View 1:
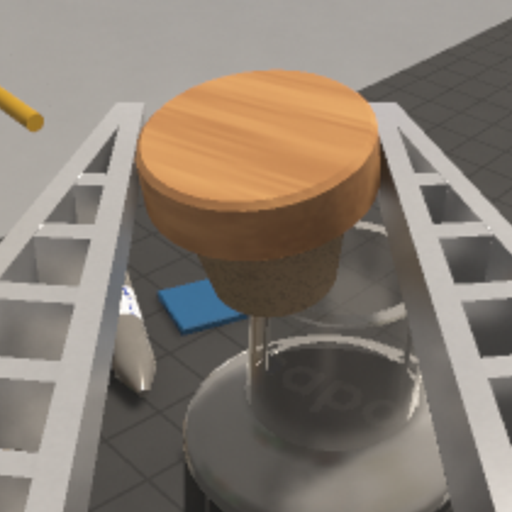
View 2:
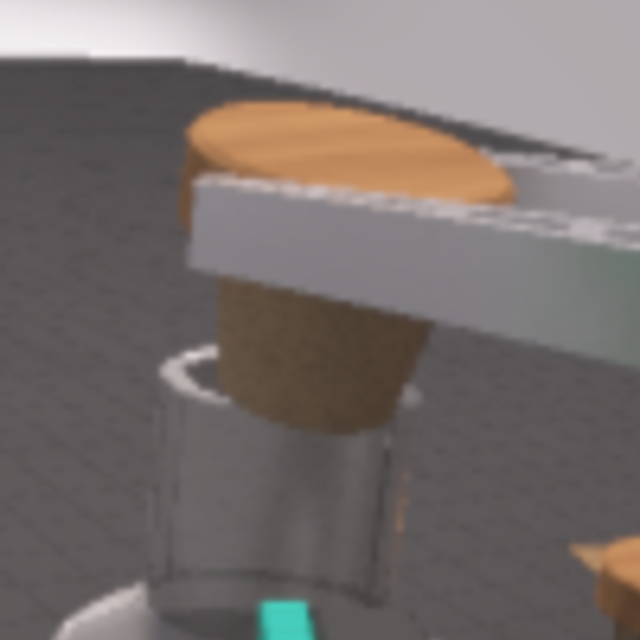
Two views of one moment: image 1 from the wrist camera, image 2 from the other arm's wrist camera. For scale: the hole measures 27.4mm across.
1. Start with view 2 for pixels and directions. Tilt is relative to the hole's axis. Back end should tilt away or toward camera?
away
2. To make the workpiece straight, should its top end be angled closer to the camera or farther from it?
It should be angled farther from the camera.
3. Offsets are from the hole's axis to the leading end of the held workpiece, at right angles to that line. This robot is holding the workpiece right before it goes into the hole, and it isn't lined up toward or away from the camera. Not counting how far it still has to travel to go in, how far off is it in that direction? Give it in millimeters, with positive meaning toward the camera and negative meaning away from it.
+13 mm
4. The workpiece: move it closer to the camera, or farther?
Farther
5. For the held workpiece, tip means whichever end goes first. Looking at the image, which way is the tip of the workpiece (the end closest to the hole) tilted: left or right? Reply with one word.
left
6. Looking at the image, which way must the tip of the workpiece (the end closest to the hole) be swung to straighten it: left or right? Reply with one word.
right
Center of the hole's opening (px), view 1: (344, 268)
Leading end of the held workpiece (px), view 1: (274, 273)
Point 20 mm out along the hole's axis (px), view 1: (352, 172)
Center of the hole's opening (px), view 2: (290, 379)
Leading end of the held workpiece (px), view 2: (307, 392)
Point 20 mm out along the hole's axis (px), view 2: (304, 224)
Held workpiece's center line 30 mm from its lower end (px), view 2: (354, 154)
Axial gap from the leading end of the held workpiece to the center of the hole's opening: 2 mm
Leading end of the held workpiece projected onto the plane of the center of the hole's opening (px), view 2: (305, 408)
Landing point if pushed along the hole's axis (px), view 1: (274, 282)
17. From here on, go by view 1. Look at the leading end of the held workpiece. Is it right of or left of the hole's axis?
Left
